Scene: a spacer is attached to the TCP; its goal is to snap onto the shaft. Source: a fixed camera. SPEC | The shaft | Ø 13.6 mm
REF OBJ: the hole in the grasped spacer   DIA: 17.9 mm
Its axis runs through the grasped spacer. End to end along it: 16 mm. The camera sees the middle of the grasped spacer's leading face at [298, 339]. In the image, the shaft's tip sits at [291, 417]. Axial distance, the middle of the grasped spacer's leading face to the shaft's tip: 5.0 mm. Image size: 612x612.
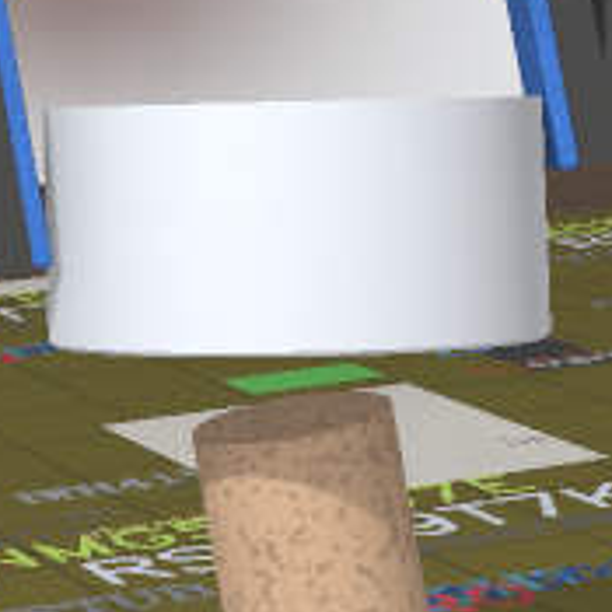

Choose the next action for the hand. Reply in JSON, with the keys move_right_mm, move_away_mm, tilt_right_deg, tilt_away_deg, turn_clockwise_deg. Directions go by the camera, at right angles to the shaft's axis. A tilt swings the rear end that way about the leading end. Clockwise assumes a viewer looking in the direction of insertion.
{"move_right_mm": -1.3, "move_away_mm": -0.2, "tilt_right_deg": -8, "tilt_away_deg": -7, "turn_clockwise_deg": 0}
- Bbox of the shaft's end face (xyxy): [191, 391, 391, 444]
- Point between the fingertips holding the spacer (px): [300, 215]
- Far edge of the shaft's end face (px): [288, 397]
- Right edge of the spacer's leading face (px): [549, 334]
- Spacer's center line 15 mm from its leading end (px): [291, 115]
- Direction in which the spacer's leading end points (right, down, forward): [0.02, 0.99, -0.10]
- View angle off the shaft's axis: 78°
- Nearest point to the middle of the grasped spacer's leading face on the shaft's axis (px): [278, 343]
